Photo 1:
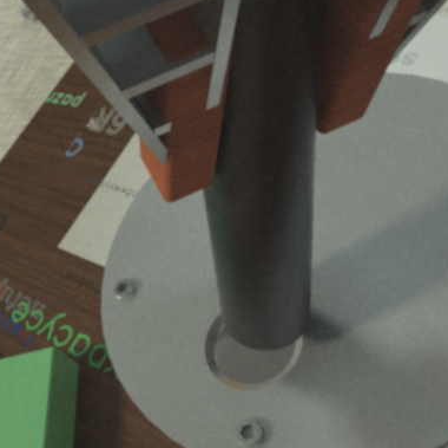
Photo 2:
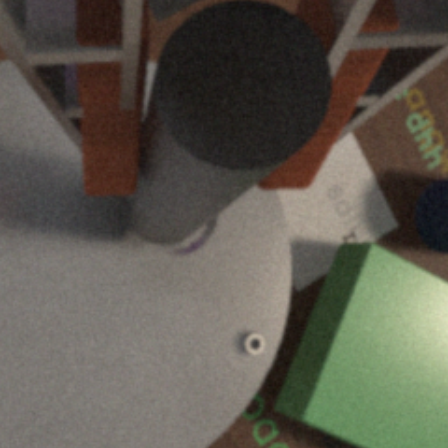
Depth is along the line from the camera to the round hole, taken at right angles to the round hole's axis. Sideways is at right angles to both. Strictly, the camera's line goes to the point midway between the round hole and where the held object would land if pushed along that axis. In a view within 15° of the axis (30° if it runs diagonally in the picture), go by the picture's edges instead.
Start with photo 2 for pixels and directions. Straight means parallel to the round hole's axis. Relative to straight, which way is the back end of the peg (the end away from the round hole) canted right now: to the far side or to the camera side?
Camera side
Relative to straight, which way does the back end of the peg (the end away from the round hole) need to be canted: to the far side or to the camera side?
Far side
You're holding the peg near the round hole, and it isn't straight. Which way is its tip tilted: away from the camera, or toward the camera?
away
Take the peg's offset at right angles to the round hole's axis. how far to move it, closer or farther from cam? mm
farther, 6.1 mm
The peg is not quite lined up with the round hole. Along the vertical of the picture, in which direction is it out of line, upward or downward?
Upward
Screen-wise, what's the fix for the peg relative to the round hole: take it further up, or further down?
Take it further down on the screen.
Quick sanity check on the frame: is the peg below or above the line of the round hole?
Above
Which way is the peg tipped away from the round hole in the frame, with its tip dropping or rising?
dropping
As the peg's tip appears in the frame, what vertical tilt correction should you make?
Tip tilted up
